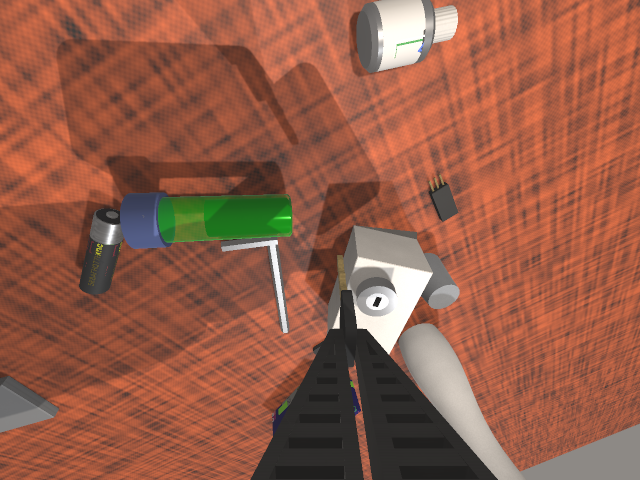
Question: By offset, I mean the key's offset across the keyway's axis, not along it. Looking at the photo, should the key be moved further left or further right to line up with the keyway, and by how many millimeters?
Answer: Further right, 16.0 mm
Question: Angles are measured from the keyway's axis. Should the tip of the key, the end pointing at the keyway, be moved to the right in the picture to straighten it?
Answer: Yes
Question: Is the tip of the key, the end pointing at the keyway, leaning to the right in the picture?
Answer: No
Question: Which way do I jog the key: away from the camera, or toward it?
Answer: away
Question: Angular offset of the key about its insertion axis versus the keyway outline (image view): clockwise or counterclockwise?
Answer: counterclockwise
